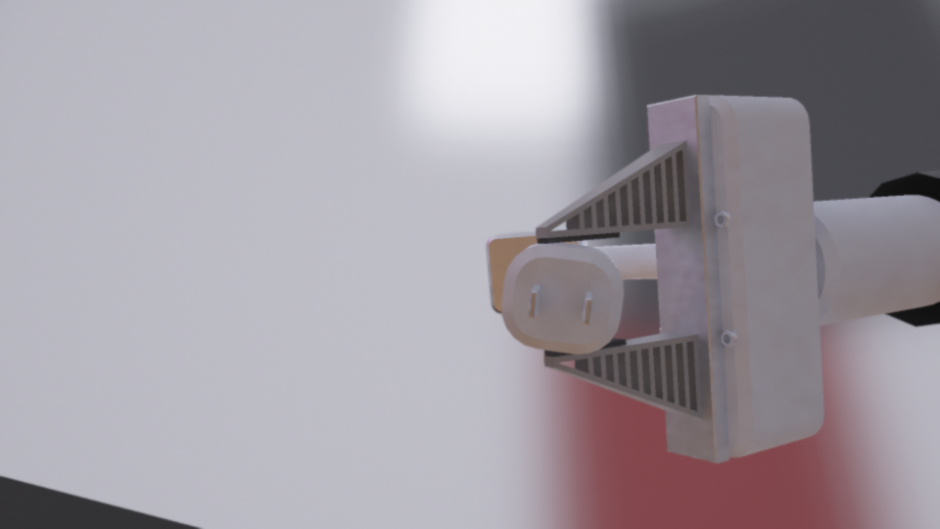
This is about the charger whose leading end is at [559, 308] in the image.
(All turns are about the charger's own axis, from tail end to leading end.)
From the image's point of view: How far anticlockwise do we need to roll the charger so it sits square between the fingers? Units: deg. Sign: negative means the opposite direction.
11
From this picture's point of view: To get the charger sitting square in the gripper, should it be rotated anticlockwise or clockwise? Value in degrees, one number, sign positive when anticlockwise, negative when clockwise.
11
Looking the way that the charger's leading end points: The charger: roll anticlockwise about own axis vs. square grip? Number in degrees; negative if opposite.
11
